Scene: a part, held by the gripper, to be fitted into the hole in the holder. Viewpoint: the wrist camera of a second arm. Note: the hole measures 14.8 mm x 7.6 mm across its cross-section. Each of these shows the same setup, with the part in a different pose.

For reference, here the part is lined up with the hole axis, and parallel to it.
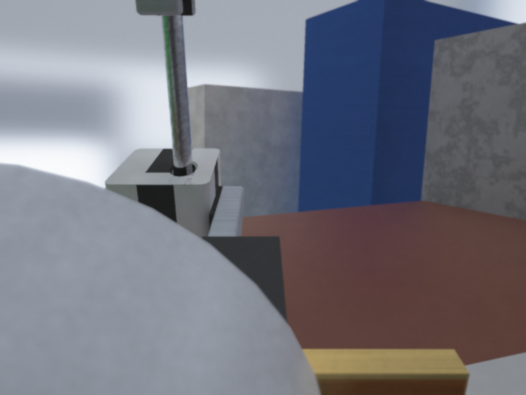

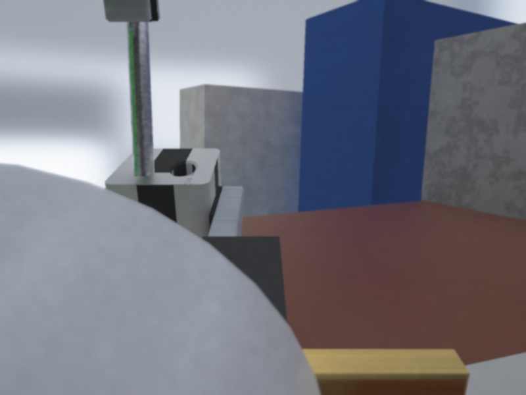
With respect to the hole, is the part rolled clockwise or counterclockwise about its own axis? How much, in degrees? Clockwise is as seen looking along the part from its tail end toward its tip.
counterclockwise, 4°

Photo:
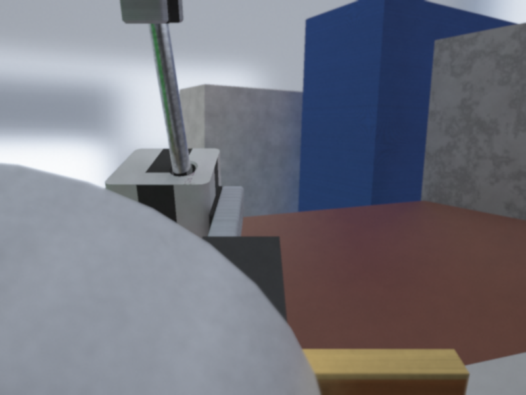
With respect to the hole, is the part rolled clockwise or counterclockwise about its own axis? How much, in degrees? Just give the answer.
counterclockwise, 7°

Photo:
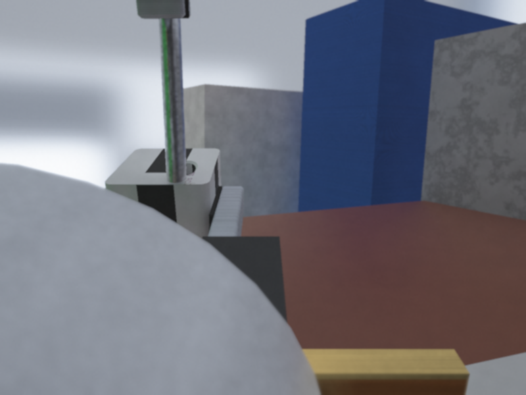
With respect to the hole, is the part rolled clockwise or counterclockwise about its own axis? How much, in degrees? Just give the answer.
counterclockwise, 6°

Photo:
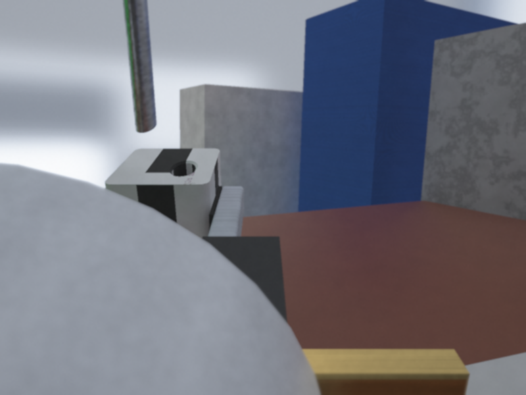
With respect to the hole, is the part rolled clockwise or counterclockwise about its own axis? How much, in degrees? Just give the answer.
counterclockwise, 1°

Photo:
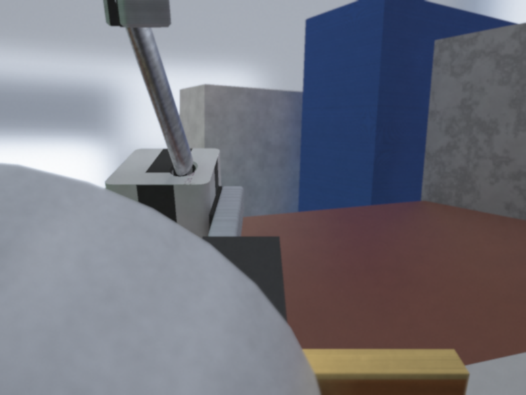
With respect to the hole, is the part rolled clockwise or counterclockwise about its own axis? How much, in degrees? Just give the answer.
clockwise, 1°

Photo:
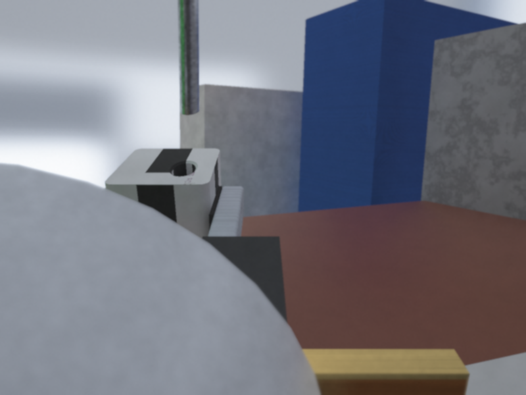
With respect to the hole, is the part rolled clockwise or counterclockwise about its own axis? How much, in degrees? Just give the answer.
0°

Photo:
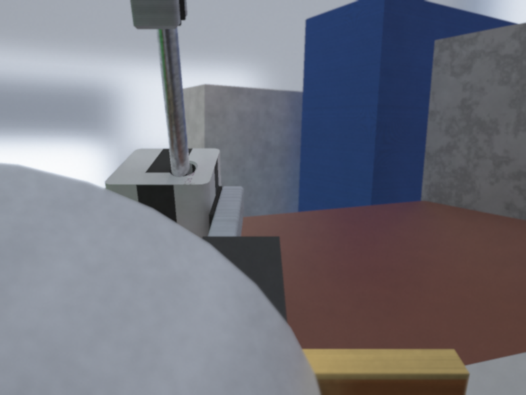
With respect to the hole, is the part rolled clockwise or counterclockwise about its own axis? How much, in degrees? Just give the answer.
counterclockwise, 5°
